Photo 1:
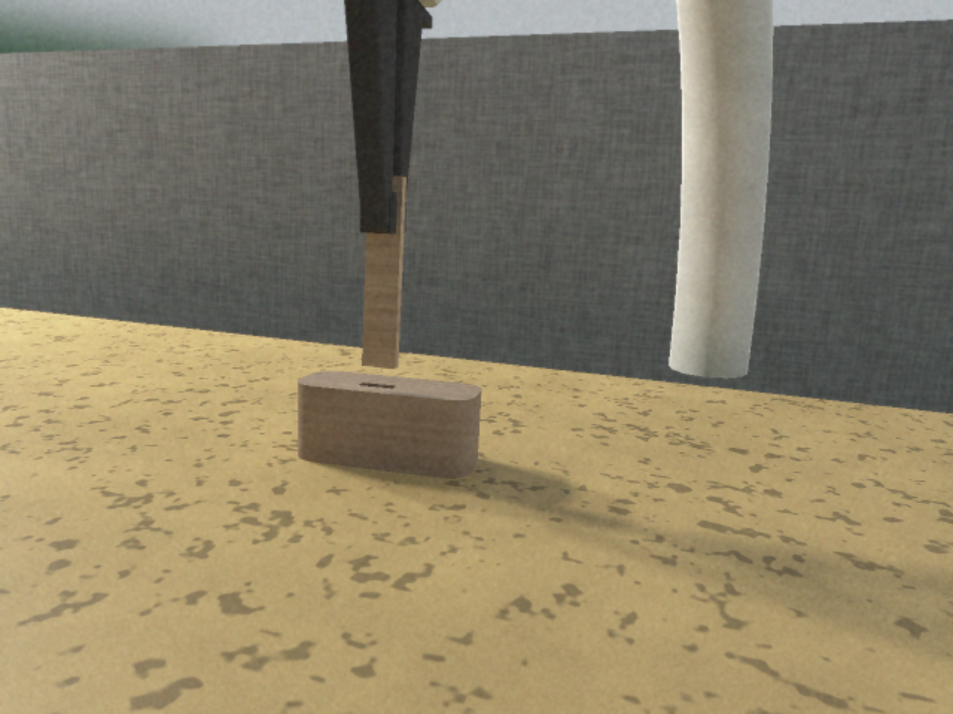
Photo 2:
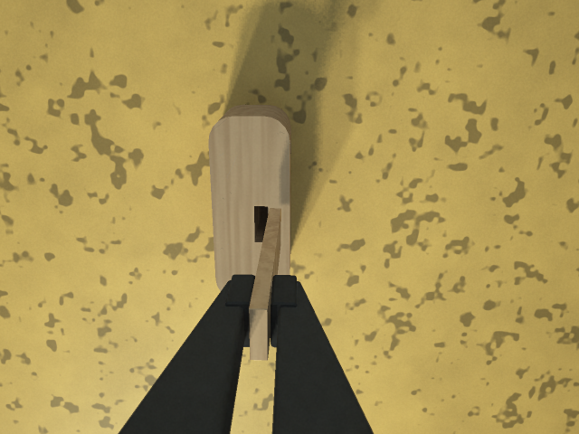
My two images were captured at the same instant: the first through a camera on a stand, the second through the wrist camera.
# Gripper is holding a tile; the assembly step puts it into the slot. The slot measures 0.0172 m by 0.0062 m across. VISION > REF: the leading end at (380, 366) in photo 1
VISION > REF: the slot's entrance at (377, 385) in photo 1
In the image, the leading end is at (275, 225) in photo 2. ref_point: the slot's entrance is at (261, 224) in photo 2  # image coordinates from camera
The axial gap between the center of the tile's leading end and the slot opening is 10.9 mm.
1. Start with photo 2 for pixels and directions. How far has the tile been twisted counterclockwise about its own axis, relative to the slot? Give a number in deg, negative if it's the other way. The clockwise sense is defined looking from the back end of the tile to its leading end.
0
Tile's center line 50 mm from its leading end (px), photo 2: (267, 277)
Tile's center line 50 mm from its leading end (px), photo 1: (384, 257)

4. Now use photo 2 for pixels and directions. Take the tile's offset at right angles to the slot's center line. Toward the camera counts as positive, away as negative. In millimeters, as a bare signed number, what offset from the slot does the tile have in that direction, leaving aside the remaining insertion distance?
5

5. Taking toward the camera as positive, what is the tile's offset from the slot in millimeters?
5 mm

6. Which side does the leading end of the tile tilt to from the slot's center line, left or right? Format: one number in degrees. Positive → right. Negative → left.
1

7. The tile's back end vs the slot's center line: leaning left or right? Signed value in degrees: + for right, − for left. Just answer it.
-1
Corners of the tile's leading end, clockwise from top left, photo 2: (269, 207), (281, 208), (281, 243), (269, 242)
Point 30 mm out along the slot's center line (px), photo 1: (378, 323)

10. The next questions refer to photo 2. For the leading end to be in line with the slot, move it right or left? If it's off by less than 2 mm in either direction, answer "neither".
Left

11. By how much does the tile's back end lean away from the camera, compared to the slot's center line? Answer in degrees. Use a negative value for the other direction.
0
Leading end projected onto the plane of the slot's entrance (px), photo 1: (379, 389)
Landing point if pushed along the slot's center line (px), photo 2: (276, 217)
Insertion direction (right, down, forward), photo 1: [-0.05, 0.98, 0.19]
